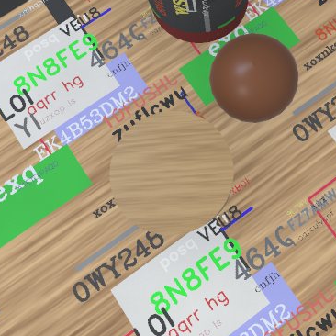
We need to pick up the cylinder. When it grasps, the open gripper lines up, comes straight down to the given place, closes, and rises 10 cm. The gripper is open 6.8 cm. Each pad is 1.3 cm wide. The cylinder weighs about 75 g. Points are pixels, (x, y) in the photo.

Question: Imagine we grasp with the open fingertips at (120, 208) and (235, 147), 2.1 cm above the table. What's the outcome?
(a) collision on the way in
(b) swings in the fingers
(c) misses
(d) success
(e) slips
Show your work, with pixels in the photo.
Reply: Way in: clear.
The fingers overlap it by 2.7 cm from their tips.
Width at the pads: 5.6 cm
Once gripped, the pads press on it head-on.
Weight: about 75 g
Center of mass: (178, 175), 0.1 cm horizontally from the middle of where it's gripped
The pads can hold that.
Answer: d
